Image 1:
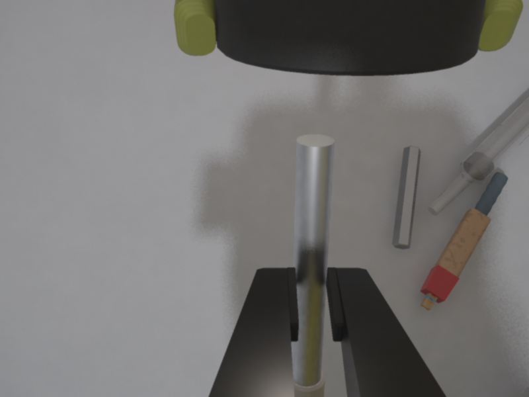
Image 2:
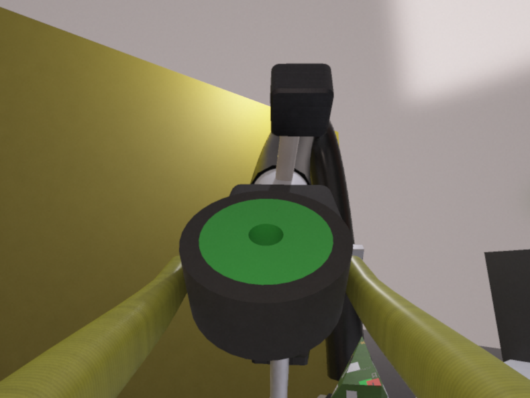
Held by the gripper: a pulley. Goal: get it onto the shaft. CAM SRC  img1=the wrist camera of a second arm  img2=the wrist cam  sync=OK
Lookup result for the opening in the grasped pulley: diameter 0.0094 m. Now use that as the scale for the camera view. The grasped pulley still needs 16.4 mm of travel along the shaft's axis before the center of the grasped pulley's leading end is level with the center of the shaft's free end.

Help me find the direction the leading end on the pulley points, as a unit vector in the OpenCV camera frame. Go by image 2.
[0.01, 0.84, 0.54]
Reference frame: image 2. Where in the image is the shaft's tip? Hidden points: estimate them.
(280, 316)
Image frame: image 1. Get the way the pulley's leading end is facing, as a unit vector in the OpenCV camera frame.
[0.00, 0.90, 0.43]
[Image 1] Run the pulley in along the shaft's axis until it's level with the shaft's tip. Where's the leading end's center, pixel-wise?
(338, 134)
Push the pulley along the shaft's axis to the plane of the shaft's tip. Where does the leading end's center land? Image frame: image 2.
(266, 324)
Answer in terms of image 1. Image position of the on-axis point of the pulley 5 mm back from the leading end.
(344, 19)
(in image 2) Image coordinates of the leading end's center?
(266, 290)
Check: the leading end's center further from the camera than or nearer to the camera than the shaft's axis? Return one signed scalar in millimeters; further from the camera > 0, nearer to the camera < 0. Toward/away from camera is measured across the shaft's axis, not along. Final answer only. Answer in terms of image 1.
+3.8
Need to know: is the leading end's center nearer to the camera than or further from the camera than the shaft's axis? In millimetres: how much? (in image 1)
3.8 mm further
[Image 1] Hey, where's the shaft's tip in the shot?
(315, 140)
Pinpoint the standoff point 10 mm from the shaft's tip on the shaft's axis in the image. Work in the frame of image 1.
(317, 87)
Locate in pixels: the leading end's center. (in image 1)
(343, 47)
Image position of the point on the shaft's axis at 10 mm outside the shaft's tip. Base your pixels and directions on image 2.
(281, 296)
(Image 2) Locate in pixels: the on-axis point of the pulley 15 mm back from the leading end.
(266, 253)
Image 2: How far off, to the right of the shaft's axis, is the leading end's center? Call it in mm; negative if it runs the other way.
-4.7
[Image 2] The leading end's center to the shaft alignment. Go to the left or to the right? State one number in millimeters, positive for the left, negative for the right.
-4.7
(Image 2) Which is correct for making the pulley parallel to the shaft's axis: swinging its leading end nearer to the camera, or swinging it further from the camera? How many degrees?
0°
